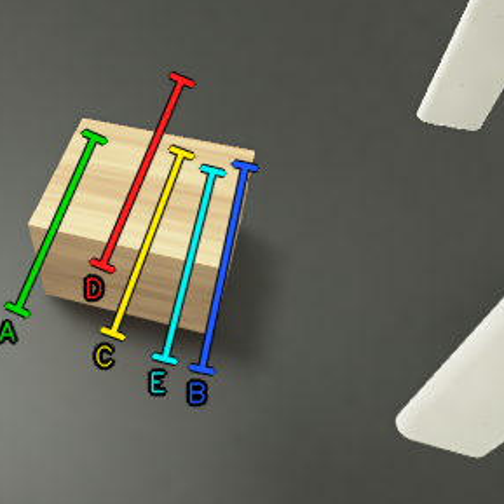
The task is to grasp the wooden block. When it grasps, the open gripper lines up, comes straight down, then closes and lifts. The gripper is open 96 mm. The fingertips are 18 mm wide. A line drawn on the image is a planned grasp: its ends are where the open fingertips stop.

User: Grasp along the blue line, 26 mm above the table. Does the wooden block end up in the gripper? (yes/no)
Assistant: yes
